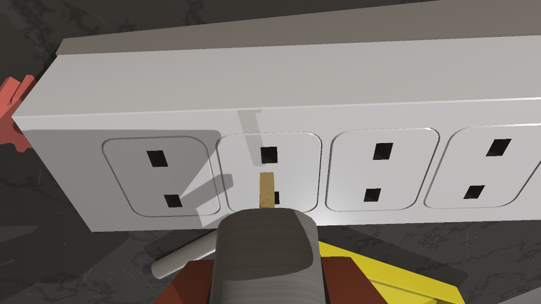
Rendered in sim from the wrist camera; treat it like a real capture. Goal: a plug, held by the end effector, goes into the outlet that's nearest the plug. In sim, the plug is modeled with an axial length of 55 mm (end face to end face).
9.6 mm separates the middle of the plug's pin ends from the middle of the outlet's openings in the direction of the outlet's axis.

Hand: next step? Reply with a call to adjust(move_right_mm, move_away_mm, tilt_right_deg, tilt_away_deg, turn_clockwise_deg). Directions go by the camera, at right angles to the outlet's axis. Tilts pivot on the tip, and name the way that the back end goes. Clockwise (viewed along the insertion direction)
adjust(0.6, 0.0, 0, 0, 0)
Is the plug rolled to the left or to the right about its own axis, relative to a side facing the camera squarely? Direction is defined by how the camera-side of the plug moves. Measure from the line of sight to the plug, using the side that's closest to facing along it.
left
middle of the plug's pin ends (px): (269, 200)
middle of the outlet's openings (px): (270, 178)
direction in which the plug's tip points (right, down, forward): [-0.01, -0.71, 0.71]
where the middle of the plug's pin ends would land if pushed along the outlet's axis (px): (268, 178)
